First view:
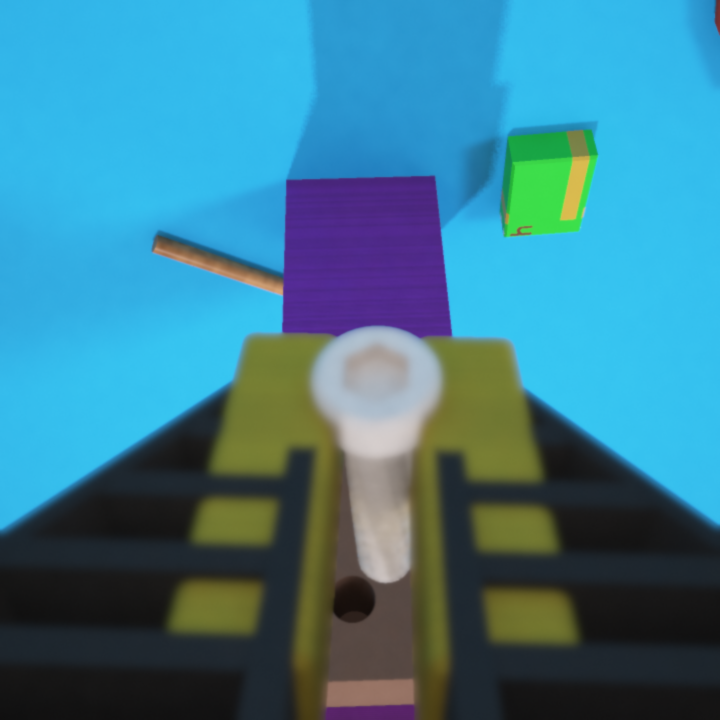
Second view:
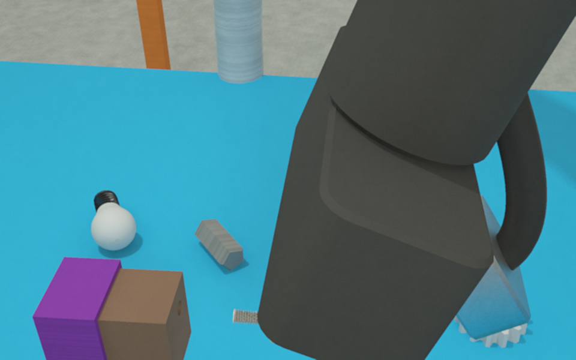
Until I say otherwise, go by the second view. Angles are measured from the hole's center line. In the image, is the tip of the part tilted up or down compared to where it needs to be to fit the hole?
up
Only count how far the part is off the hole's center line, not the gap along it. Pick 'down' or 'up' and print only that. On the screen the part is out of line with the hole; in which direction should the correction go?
up
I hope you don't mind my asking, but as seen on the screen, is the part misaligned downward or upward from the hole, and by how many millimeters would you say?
Downward, 2.0 mm
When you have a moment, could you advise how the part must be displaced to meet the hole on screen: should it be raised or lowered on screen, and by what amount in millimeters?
Raised, 2.0 mm
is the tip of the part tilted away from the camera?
no
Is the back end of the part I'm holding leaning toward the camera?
No.
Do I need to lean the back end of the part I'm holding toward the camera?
Yes.
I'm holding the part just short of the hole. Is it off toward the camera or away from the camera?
It's off toward the camera.
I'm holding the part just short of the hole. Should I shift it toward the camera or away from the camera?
I should shift it away from the camera.
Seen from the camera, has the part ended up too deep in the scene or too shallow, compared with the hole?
Too shallow
